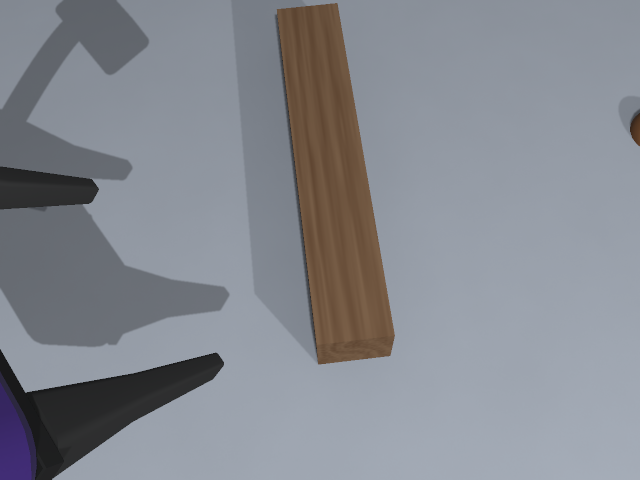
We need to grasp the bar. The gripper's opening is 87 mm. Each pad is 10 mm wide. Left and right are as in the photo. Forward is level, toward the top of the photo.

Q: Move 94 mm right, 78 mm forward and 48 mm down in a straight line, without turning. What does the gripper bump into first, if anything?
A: Nothing
